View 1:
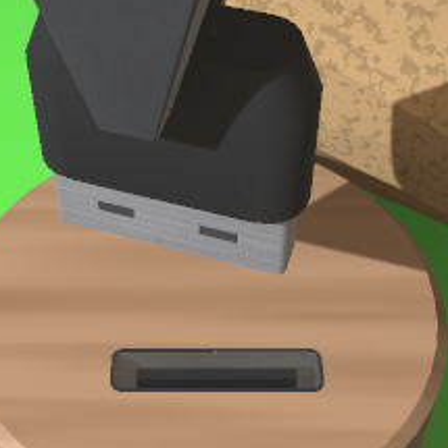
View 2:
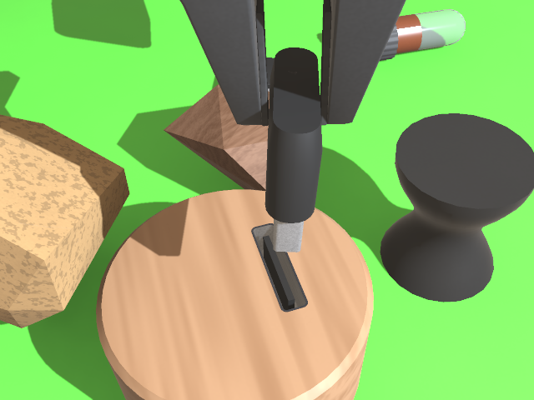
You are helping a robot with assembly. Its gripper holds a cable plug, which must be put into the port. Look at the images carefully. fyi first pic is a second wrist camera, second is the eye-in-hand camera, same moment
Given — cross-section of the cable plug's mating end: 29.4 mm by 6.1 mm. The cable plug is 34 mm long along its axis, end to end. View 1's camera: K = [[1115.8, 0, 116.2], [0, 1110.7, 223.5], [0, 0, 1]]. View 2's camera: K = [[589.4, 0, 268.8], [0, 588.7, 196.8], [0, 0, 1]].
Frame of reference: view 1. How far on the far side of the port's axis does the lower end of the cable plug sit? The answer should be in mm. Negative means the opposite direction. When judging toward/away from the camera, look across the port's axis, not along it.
-0.8
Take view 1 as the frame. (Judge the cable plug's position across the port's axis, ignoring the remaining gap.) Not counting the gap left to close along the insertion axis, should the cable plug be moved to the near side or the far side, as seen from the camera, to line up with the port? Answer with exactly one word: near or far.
far
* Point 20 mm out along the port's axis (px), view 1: (219, 284)
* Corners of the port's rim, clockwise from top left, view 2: (252, 229), (273, 224), (306, 304), (283, 311)
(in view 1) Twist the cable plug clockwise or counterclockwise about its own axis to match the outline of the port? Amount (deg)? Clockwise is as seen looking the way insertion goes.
19 degrees counterclockwise
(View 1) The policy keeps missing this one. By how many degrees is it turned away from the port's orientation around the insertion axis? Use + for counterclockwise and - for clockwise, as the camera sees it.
-19°
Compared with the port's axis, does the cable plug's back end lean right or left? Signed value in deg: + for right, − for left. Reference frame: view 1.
-1
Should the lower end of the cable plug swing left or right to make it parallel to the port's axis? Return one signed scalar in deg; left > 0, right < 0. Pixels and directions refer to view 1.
1
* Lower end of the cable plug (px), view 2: (287, 203)
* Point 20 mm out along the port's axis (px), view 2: (277, 218)
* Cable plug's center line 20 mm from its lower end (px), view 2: (292, 139)
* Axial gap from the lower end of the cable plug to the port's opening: 31.5 mm
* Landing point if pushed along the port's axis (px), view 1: (176, 373)
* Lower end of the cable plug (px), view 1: (175, 230)
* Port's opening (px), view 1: (216, 370)
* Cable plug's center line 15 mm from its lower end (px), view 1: (172, 149)
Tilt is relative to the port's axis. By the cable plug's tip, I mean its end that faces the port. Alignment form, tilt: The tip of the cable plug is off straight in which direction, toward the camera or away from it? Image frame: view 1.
The tip is off straight by 3° away from the camera.
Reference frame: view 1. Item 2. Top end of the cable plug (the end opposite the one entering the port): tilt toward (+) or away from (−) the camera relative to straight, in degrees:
3°
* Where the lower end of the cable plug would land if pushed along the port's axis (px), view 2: (286, 280)
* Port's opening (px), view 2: (278, 264)
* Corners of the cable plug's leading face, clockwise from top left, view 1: (76, 187), (296, 239), (283, 277), (58, 221)
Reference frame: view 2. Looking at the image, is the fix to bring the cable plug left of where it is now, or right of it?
The fix is to bring it left.
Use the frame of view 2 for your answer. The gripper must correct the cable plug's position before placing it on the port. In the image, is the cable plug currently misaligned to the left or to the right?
To the right
